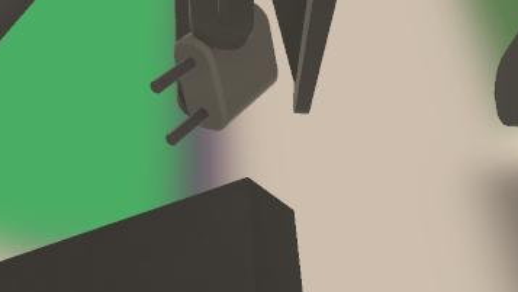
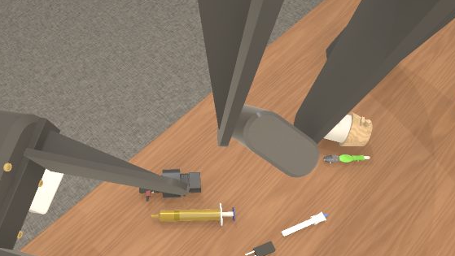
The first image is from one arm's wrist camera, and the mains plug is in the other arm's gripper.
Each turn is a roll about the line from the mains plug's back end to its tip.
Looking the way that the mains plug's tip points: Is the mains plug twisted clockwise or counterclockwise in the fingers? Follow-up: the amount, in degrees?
clockwise, 31°
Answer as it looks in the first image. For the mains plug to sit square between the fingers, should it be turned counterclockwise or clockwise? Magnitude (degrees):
clockwise, 31°
